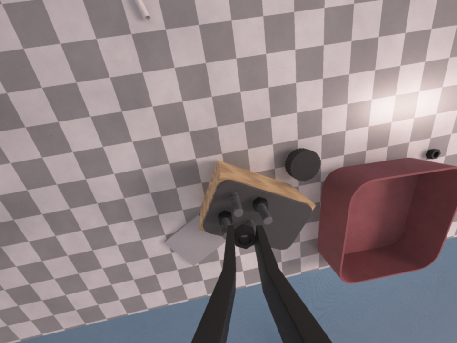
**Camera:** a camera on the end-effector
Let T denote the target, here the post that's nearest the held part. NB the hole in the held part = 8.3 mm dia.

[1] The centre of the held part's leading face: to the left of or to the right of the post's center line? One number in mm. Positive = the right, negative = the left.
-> +0.5
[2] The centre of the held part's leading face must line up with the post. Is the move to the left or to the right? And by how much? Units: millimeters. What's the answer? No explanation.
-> left, 0.5 mm
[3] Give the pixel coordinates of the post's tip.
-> (238, 213)
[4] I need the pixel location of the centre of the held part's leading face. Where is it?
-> (243, 232)
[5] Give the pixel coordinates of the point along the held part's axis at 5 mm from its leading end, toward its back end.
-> (244, 238)
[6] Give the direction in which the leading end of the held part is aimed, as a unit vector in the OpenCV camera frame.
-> [0.00, -0.38, 0.93]
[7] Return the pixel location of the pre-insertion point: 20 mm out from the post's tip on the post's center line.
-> (242, 231)
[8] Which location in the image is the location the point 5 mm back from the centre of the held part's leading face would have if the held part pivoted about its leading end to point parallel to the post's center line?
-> (245, 238)
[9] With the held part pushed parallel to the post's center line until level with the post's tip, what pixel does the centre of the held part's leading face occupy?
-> (238, 212)
